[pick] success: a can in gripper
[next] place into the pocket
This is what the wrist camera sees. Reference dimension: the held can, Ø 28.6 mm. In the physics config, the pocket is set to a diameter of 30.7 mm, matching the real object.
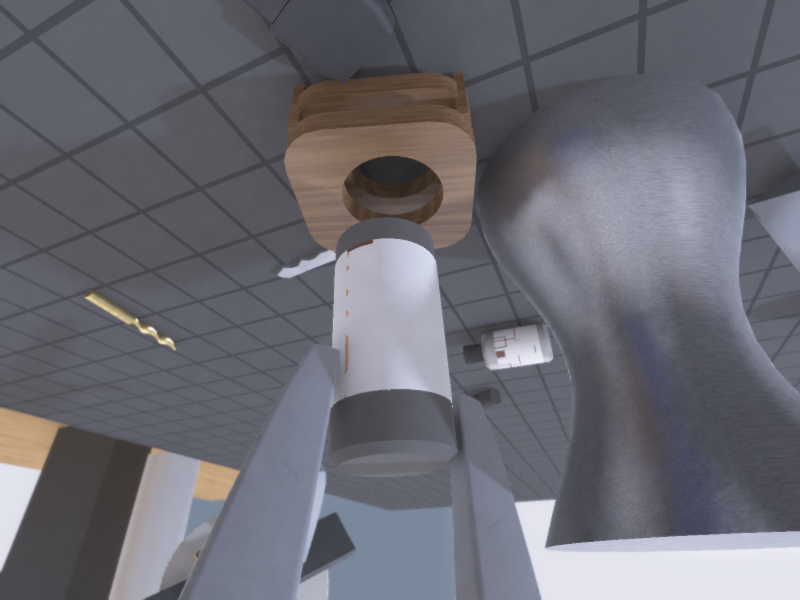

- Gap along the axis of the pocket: 15.0 mm
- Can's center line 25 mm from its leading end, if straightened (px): (384, 319)
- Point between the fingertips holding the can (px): (397, 377)
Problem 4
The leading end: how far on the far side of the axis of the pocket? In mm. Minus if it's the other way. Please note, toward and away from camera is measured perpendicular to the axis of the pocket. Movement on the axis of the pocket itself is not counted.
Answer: 4.9
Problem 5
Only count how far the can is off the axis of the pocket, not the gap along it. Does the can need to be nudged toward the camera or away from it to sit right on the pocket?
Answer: Toward it
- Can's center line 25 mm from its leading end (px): (388, 319)
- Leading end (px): (385, 245)
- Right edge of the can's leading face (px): (426, 244)
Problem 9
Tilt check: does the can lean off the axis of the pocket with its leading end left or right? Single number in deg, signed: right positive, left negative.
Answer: -2.2
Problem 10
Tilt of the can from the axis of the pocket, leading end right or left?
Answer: Left
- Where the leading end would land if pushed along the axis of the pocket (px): (385, 208)
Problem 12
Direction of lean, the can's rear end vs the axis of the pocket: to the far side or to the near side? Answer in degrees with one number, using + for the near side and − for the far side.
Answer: 0.0
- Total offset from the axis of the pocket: 5.4 mm
